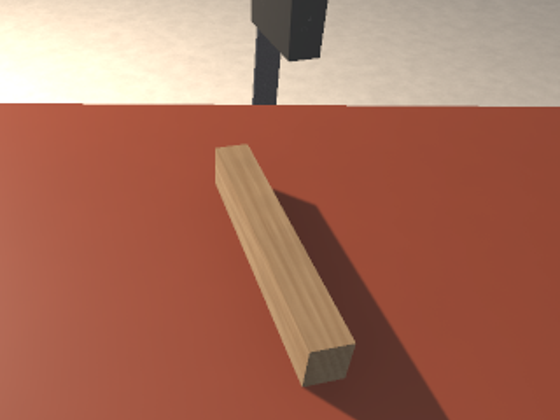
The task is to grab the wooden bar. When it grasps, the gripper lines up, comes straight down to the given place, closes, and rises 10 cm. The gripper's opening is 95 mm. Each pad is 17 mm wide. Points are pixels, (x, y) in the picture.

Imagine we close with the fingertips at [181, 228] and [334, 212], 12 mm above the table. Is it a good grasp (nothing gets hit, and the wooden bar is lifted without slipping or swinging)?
Yes
